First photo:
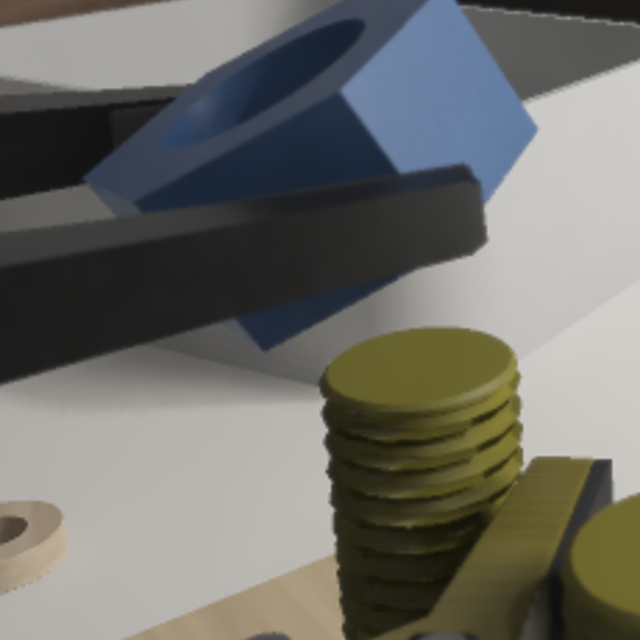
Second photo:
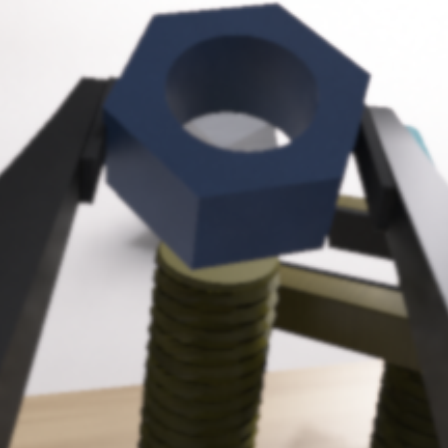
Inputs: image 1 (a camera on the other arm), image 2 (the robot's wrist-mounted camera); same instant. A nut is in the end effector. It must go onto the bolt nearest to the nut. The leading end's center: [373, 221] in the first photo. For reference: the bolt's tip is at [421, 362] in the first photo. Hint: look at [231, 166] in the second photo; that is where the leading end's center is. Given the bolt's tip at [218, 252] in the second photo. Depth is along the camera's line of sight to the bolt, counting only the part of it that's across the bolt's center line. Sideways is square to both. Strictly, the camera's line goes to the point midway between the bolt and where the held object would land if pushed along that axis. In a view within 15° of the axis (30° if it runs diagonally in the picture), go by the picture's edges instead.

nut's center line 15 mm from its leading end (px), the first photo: [295, 120]
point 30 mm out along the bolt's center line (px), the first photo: [405, 129]
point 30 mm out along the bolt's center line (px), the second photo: [236, 100]
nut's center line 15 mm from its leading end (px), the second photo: [239, 111]
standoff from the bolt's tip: 19.2 mm
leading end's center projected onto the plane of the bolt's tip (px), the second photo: [220, 264]
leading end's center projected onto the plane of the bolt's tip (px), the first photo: [384, 370]
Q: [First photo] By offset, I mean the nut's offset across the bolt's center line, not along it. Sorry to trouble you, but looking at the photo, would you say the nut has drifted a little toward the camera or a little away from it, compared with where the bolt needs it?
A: toward
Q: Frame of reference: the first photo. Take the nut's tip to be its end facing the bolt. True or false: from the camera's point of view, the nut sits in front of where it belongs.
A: True
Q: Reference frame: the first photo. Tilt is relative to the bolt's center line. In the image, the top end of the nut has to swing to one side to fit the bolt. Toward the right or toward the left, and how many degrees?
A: Toward the right, 29°
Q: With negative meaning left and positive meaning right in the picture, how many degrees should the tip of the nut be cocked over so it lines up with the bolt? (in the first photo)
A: -29°
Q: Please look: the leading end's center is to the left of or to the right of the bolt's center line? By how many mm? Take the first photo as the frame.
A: left, 4.3 mm
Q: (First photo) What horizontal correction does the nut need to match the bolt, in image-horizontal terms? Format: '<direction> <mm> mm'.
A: right 4.3 mm
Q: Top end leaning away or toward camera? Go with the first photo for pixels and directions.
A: toward
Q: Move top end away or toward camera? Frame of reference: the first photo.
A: away
